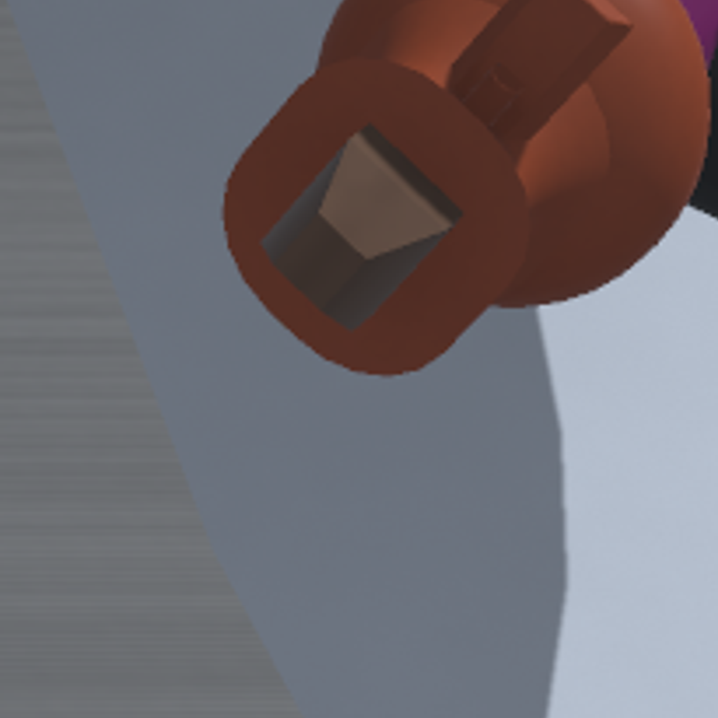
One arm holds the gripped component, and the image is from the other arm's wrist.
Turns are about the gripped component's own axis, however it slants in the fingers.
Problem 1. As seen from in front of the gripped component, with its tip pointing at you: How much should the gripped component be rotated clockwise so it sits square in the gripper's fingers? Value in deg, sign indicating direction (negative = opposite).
-22
